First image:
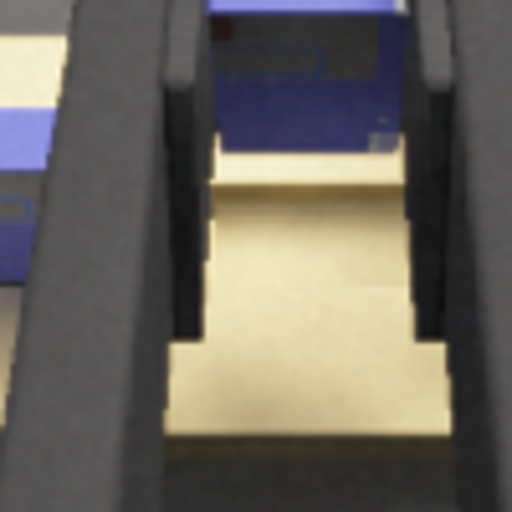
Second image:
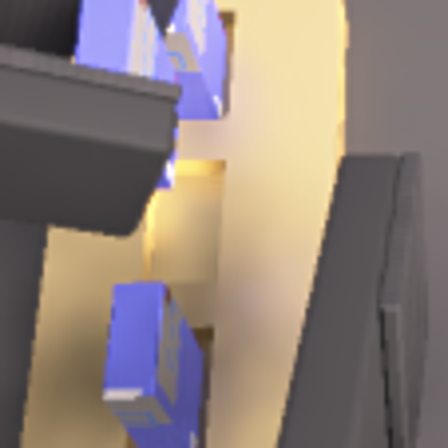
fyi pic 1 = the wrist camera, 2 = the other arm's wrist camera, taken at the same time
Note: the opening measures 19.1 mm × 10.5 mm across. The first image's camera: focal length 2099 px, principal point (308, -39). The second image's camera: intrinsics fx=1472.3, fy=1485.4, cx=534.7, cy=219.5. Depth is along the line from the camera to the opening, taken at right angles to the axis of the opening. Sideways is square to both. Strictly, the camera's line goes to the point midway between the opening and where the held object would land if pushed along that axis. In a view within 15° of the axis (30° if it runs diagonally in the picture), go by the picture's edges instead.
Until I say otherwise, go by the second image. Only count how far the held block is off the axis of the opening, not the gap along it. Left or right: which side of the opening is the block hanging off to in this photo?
right
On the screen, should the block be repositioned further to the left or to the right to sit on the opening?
It should be repositioned further to the left.
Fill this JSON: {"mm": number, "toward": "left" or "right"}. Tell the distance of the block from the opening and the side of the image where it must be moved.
{"mm": 0.8, "toward": "left"}
